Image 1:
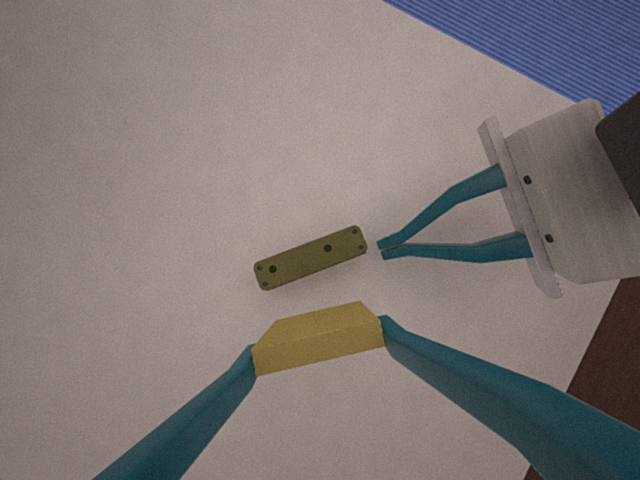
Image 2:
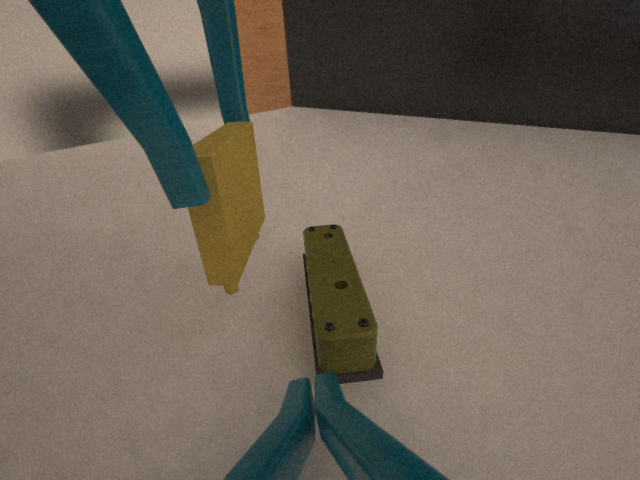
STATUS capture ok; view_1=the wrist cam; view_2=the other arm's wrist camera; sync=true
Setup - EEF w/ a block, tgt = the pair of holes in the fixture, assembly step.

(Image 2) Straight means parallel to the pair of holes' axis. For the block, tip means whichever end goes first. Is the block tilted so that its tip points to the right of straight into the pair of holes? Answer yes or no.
no
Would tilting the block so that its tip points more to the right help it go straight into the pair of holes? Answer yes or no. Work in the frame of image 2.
yes
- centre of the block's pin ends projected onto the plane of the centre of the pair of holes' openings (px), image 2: (245, 266)
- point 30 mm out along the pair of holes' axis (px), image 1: (295, 258)
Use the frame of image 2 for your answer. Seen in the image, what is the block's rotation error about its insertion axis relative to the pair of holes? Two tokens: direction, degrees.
clockwise 8
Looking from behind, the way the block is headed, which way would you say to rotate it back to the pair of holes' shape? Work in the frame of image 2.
Counterclockwise.
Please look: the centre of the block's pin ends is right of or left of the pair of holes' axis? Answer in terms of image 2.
left
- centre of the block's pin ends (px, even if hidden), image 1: (320, 315)
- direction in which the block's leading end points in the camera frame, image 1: [0.02, 0.12, 0.99]
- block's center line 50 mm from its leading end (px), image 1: (318, 338)
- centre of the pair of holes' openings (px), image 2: (333, 257)
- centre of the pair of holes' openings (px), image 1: (300, 258)
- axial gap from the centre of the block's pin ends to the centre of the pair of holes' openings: 3 mm
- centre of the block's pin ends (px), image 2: (244, 261)
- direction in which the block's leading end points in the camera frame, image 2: [0.04, 0.86, 0.51]
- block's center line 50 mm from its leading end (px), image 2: (226, 164)
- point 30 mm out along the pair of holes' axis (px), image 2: (331, 204)
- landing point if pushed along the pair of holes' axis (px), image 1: (320, 314)
